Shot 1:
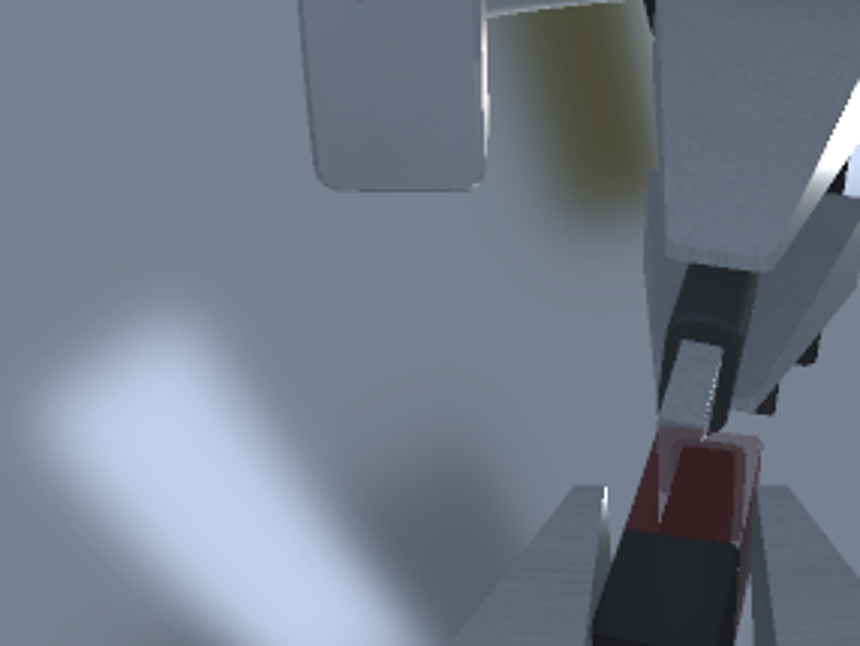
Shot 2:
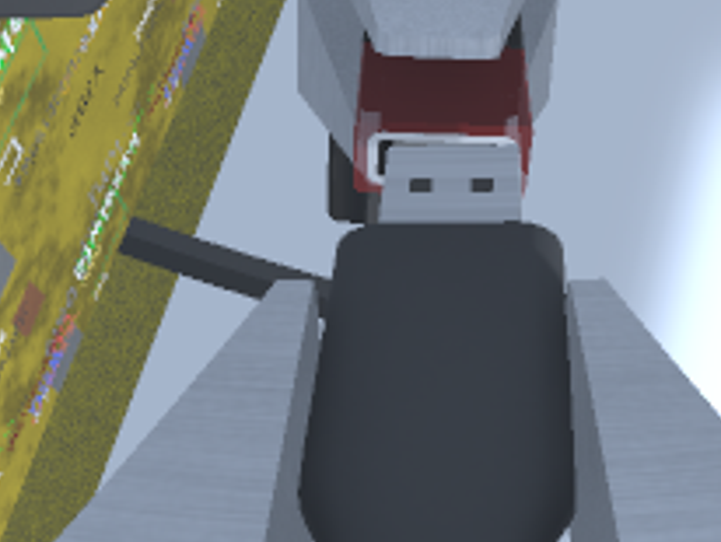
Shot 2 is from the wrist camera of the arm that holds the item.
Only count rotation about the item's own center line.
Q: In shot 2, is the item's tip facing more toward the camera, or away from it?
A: Away
